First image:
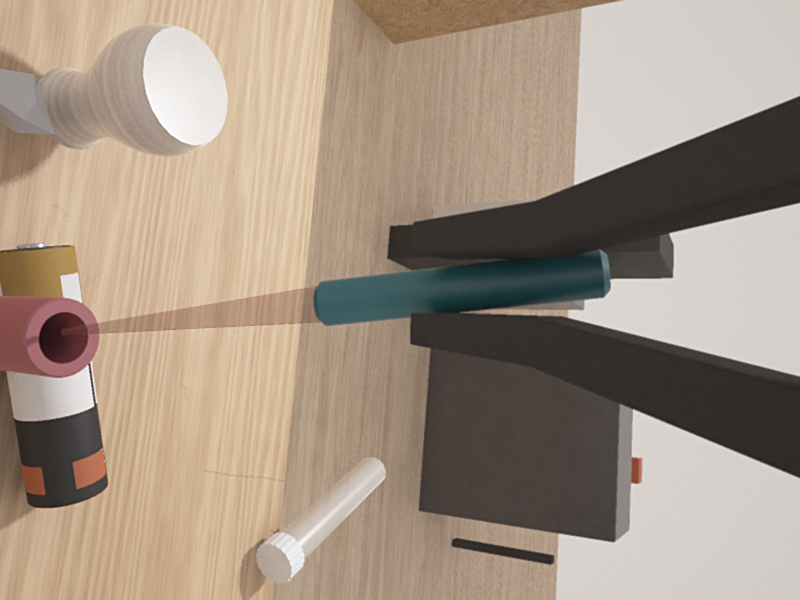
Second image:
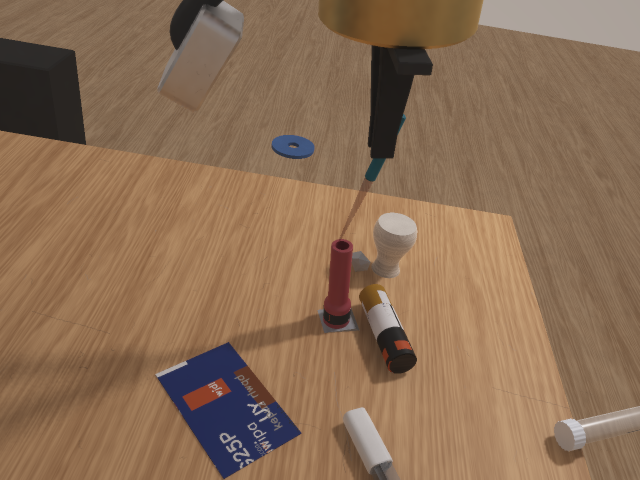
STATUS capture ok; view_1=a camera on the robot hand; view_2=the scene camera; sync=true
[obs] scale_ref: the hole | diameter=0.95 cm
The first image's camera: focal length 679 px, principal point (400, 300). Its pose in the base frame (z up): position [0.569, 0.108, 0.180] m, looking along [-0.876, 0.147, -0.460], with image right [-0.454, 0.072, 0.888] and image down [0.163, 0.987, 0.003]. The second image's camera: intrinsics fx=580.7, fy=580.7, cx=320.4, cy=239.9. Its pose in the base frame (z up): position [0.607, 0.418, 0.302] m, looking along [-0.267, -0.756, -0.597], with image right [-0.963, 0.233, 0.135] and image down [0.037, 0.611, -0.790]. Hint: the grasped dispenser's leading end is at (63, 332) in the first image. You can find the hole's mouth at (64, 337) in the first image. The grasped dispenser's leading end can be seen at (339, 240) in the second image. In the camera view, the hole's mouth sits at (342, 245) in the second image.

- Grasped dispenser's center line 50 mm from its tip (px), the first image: (330, 303)
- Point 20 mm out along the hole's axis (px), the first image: (132, 343)
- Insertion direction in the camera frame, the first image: [-0.84, -0.02, 0.54]
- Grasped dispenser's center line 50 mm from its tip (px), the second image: (370, 176)
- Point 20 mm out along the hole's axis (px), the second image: (344, 221)
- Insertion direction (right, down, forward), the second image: [-0.04, 0.78, 0.62]
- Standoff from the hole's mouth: 3.1 mm
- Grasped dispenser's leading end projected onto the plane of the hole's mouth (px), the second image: (339, 244)
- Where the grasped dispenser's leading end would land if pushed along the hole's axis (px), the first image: (53, 331)
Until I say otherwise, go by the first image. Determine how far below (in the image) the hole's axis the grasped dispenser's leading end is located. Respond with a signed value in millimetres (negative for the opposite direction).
-1.0
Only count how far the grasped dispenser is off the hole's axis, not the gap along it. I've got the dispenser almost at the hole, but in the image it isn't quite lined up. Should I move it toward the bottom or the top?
bottom
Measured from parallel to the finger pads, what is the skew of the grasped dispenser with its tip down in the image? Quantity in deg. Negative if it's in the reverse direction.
+7
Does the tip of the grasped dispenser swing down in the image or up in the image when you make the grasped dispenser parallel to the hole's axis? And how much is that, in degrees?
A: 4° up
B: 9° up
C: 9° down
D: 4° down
B
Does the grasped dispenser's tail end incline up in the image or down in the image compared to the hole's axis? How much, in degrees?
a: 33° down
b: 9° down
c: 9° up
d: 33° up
c
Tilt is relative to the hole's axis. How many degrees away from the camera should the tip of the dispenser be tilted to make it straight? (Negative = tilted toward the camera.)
20°
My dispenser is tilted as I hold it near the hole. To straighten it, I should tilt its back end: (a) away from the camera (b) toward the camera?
b
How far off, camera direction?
2.1 mm too close to the camera.
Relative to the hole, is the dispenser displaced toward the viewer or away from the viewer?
Toward the viewer
